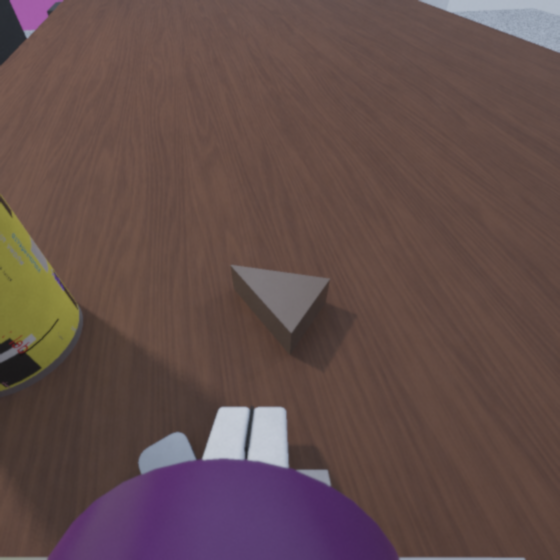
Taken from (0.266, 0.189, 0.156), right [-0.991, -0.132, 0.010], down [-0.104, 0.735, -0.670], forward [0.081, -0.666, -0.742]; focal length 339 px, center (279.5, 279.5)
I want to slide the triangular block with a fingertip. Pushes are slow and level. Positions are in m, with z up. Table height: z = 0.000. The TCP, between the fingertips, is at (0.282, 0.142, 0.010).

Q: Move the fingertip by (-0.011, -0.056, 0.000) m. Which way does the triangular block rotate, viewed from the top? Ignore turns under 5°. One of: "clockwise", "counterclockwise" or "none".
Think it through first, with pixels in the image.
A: The push goes from (252, 429) to (292, 321).
In the image, it goes mostly up.
The center of mass is at (282, 302).
The push's line passes right of the center of mass.
Pushing up, right of the center of mass, turns it counterclockwise.
Answer: counterclockwise
